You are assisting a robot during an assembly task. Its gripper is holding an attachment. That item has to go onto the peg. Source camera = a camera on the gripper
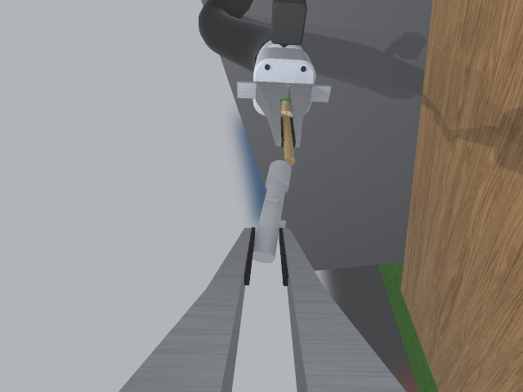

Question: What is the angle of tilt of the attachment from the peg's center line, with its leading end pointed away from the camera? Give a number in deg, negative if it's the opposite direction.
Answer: -8
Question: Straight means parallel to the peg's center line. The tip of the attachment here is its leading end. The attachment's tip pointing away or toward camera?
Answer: toward
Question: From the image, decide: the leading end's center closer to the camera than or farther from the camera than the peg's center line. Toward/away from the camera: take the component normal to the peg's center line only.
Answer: farther
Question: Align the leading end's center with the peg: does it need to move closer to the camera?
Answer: yes
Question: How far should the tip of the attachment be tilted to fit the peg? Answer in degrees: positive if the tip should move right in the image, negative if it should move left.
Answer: -9°
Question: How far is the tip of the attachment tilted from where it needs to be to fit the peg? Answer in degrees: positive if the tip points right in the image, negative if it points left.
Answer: +9°
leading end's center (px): (280, 168)
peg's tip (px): (289, 161)
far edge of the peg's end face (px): (290, 166)
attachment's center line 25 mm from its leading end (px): (274, 199)
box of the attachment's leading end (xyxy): [269, 159, 291, 176]
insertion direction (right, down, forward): [0.03, -0.63, 0.78]
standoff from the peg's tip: 2 mm
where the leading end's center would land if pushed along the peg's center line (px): (280, 166)
